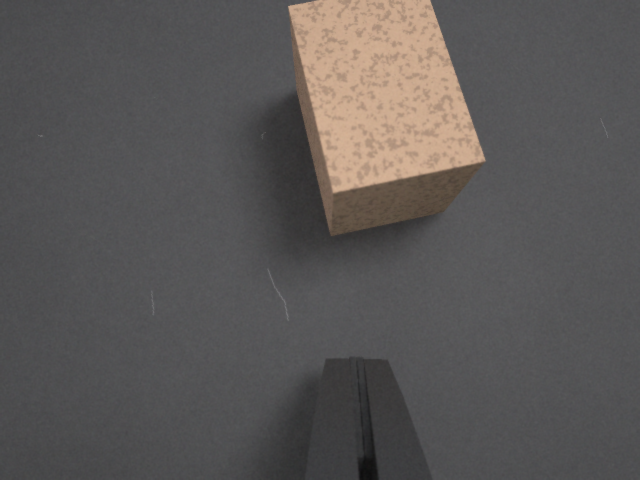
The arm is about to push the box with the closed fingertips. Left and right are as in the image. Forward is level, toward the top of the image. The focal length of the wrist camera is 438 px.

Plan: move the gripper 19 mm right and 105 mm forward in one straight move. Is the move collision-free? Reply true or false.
false
